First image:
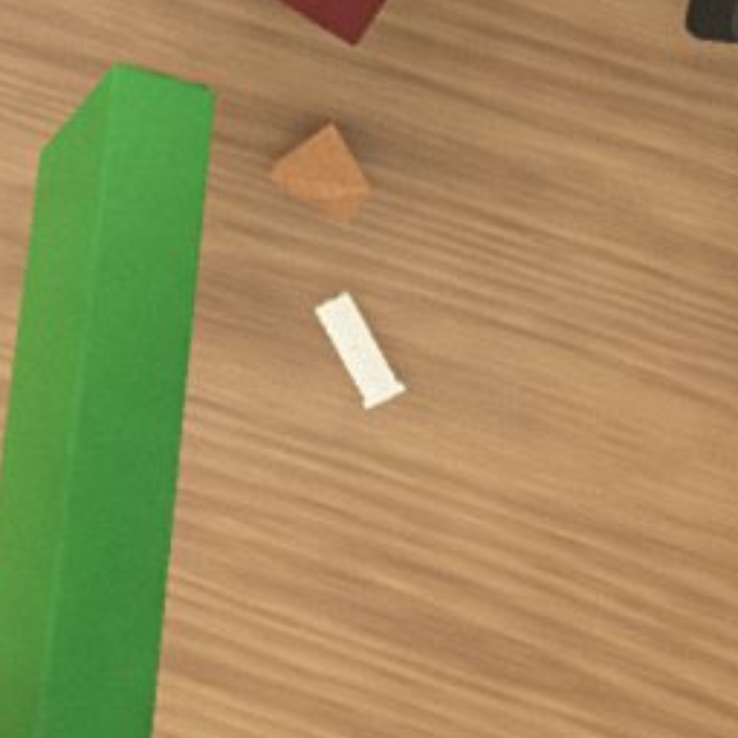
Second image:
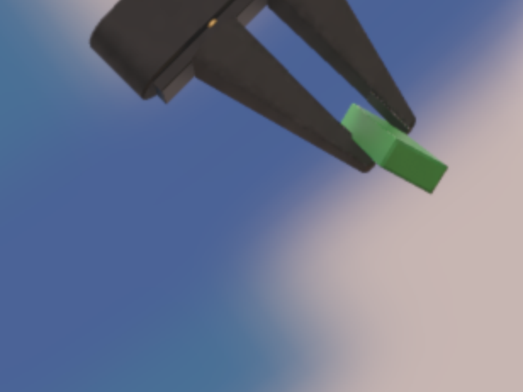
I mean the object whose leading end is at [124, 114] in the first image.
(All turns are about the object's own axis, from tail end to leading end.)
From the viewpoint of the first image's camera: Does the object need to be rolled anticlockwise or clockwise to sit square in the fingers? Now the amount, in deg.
19 degrees anticlockwise
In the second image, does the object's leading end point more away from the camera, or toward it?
toward
